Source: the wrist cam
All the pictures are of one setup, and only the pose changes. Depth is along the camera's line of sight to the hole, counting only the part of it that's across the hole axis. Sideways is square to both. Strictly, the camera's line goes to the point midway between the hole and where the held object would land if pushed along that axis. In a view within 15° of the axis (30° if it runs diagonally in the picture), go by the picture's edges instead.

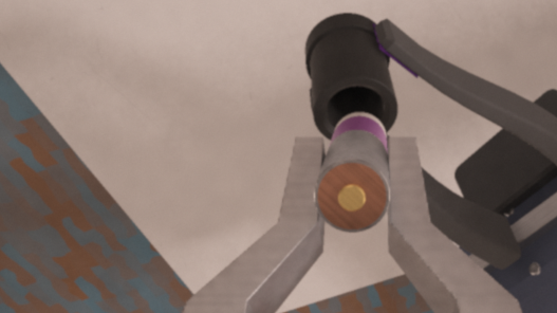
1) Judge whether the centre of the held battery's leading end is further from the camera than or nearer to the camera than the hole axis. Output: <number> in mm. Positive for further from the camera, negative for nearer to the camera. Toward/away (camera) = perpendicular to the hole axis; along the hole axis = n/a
-0.3
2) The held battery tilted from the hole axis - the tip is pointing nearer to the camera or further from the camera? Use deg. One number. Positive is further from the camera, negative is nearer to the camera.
27.0
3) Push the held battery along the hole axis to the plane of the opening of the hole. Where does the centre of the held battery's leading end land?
[355, 112]
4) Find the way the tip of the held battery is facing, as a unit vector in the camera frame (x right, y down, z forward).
[0.00, -0.12, 0.99]

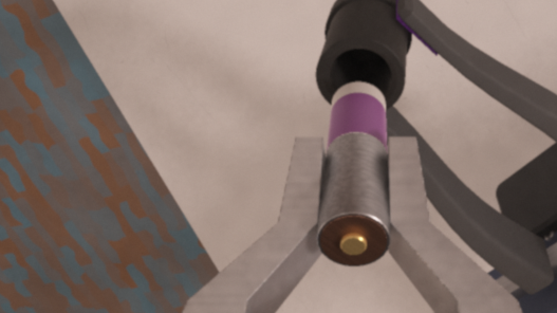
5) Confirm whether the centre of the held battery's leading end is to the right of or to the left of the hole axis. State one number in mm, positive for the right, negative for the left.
0.8
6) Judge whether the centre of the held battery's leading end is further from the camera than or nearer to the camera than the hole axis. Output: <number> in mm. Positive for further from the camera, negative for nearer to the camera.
4.2
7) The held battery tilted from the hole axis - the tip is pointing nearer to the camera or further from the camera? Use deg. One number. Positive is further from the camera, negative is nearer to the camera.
-0.2
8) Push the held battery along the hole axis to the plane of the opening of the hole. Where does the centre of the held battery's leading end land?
[360, 92]
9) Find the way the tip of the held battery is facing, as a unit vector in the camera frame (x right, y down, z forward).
[-0.01, -0.49, 0.87]

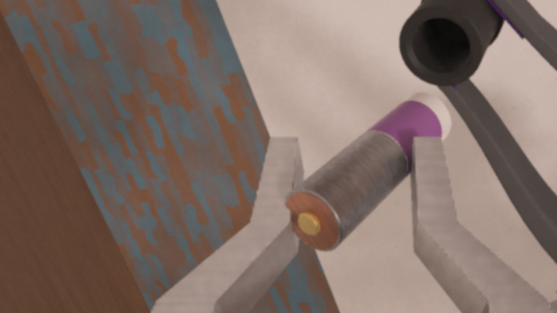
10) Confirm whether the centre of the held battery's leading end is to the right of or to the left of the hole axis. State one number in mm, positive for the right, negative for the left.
6.6
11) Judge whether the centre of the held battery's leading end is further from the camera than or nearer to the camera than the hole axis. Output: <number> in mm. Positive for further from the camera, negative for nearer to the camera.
9.3
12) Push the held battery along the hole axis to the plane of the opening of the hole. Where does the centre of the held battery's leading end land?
[444, 84]
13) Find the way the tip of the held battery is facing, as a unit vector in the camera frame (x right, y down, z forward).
[0.52, -0.37, 0.77]

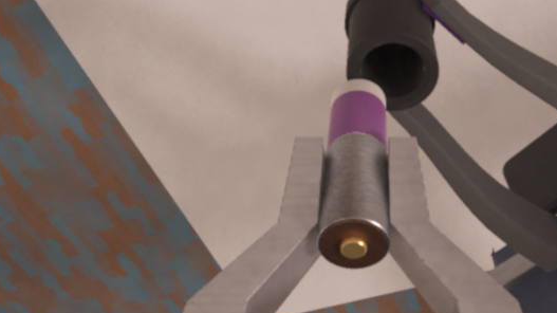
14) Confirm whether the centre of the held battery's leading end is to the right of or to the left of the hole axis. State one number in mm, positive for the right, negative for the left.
-9.1
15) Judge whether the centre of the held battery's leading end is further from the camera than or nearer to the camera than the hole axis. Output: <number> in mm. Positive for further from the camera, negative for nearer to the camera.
6.7
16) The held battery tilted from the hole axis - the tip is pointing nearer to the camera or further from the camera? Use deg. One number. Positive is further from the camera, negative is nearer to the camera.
0.0
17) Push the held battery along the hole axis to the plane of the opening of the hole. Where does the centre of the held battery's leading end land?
[358, 95]
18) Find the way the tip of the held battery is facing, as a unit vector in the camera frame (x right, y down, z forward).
[-0.01, -0.53, 0.85]

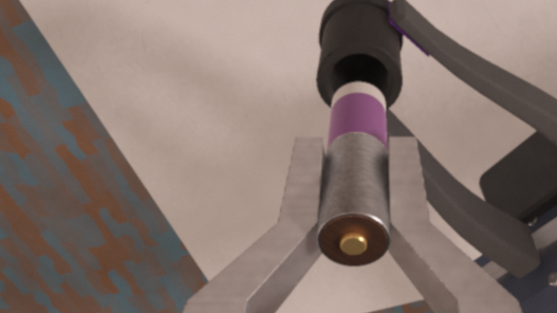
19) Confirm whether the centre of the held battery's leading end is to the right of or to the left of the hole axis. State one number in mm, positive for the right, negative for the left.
0.0
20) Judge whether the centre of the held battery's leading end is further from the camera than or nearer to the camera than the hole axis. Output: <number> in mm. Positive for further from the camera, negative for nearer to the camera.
0.0
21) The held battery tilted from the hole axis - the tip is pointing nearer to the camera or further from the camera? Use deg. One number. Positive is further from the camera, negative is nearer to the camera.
0.0
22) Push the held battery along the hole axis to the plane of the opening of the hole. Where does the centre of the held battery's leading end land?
[359, 82]
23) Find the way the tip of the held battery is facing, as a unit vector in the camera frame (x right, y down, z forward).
[-0.01, -0.49, 0.87]

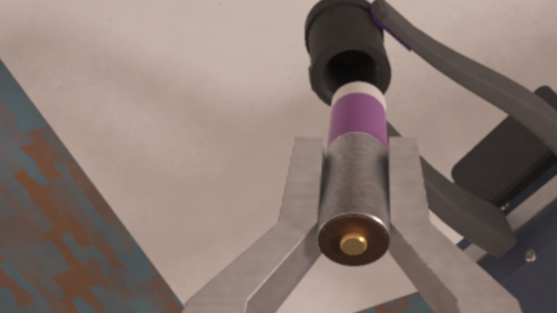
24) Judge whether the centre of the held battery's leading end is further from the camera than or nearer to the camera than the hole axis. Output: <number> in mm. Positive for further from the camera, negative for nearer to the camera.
-3.7
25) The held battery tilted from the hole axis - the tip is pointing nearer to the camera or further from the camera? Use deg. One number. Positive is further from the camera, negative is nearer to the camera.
-0.5
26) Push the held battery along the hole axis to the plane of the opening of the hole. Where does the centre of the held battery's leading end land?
[351, 65]
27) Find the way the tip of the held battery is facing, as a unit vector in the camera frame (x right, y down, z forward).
[-0.01, -0.49, 0.87]

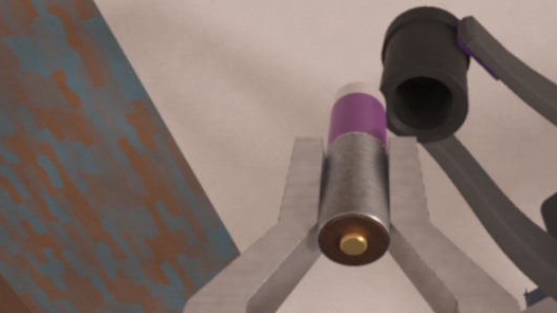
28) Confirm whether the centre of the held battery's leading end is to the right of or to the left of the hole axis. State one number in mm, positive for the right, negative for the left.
-16.9
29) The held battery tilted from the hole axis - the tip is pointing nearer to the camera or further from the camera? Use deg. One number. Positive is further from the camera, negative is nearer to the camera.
0.8
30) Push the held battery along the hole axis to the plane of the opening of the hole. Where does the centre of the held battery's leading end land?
[359, 101]
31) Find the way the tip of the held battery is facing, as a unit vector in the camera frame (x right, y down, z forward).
[-0.01, -0.49, 0.87]

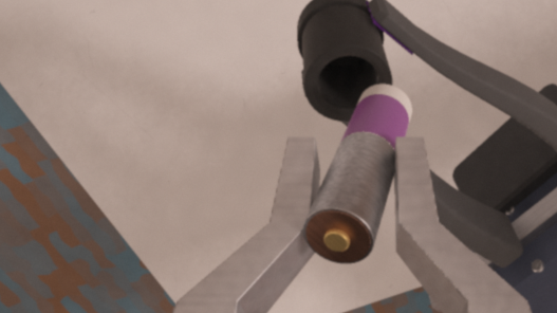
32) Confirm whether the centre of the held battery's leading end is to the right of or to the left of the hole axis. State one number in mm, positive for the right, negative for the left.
8.5
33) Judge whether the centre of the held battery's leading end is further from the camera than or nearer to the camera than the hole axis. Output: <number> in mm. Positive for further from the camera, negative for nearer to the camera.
3.3
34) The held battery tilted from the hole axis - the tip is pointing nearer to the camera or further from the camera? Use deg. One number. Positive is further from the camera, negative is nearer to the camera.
4.9
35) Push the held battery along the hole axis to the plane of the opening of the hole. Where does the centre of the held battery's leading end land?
[380, 88]
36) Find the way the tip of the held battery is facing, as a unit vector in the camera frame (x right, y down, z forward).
[0.20, -0.47, 0.86]
